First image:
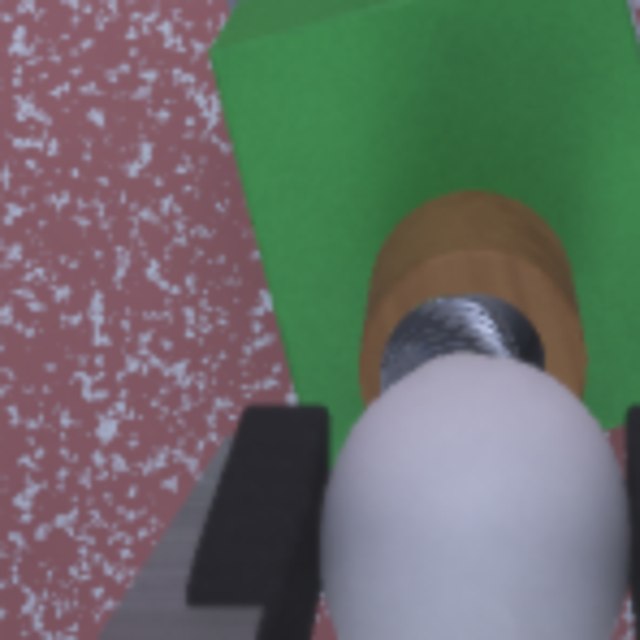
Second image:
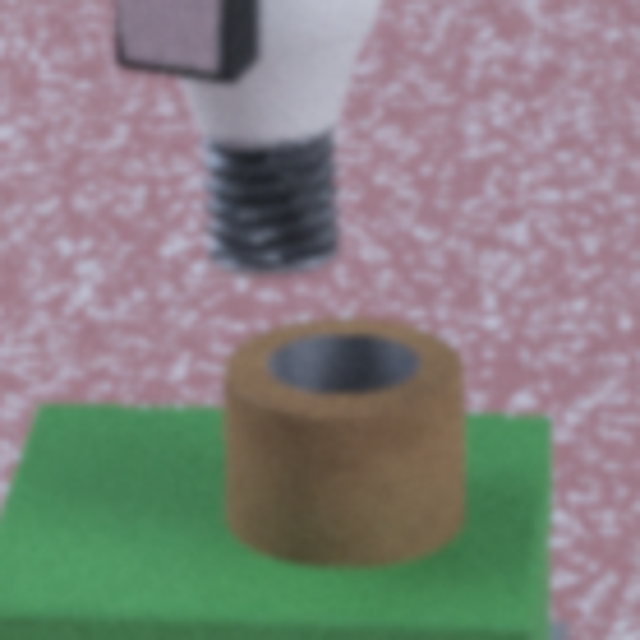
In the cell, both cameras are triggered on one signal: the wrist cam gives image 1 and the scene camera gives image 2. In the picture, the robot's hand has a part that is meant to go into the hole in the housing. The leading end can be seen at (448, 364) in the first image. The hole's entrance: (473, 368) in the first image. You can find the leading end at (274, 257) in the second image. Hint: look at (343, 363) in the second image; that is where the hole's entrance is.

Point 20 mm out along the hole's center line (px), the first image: (476, 500)
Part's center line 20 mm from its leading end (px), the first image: (469, 490)
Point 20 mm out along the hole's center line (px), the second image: (341, 147)
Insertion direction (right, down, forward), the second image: [0.01, 0.91, 0.41]
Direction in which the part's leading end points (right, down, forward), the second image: [0.04, 0.95, 0.32]
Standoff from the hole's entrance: 10.1 mm
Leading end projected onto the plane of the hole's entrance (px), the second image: (276, 365)
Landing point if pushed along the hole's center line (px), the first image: (449, 308)
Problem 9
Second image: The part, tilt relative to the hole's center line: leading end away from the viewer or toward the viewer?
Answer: Toward
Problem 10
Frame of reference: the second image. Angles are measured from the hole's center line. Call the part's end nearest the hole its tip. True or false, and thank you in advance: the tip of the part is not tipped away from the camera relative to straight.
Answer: True
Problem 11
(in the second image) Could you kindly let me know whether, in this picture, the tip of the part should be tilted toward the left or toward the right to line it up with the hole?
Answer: The tip should be tilted toward the left.
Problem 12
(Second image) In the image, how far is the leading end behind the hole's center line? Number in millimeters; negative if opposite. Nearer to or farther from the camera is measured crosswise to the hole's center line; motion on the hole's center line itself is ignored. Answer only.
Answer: -0.2
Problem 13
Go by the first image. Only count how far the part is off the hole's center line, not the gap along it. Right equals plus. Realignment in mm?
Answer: 2.2 mm
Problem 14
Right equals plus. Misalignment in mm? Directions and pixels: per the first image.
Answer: -2.2 mm
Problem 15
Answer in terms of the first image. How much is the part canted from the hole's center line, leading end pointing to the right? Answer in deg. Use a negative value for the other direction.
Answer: -5
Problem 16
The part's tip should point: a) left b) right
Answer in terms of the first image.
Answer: b
